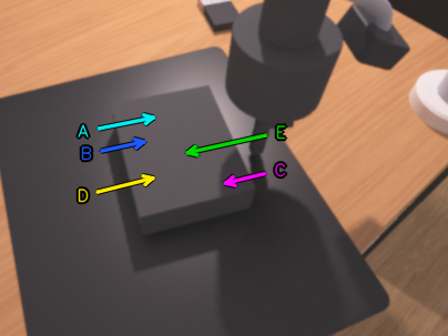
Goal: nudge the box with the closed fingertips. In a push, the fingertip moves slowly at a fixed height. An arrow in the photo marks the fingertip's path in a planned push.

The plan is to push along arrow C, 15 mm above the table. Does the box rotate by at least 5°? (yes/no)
yes
